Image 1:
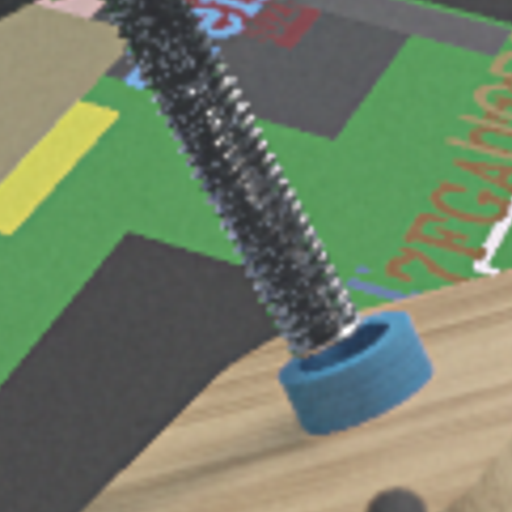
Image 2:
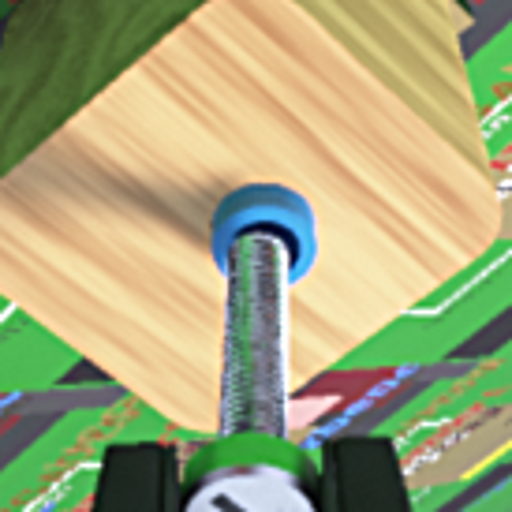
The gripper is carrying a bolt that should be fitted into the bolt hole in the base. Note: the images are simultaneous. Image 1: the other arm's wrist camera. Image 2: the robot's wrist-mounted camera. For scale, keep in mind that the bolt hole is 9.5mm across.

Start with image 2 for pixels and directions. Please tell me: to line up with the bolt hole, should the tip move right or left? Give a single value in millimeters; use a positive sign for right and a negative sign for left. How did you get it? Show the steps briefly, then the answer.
Tip at (257, 256), bolt hole at (264, 250)
Gap along the axis ≈ 1.5 mm
Pushed straight in, it lands at (257, 249)
Its miss has a component of 7.2 px left
Scale that way ≈ 7.67 px/mm
Offset = 7.2 / 7.67 = 0.9 mm
Final answer: 0.9

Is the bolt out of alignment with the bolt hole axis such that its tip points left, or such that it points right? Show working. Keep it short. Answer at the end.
Tip at (257, 256)
30 mm back along its center line: (253, 416)
If it were straight, that would be at (263, 417)
The difference has a component of 10.0 px left
At about 8.83 px/mm, that's 10.0 / 8.83 = 1.1 mm
Its back end leans asin(1.1 / 30) = 2° that way, so its tip points right
Final answer: right

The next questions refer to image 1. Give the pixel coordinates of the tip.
(327, 337)

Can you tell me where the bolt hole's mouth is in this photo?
(343, 346)

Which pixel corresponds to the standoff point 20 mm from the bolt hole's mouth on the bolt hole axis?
(251, 160)

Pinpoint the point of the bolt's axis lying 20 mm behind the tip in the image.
(228, 154)

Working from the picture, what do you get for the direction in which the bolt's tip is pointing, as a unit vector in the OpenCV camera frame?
[0.48, 0.86, 0.17]

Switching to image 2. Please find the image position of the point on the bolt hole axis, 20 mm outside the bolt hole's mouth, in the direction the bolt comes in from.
(268, 351)

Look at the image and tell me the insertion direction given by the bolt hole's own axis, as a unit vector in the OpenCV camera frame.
[-0.03, -0.51, 0.86]

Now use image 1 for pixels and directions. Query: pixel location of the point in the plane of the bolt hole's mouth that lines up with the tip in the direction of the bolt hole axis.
(334, 351)

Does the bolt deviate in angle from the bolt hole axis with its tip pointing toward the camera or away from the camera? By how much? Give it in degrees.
0°

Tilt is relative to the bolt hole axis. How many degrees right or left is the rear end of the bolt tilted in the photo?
2° left.

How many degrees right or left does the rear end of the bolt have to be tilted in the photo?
2° right.
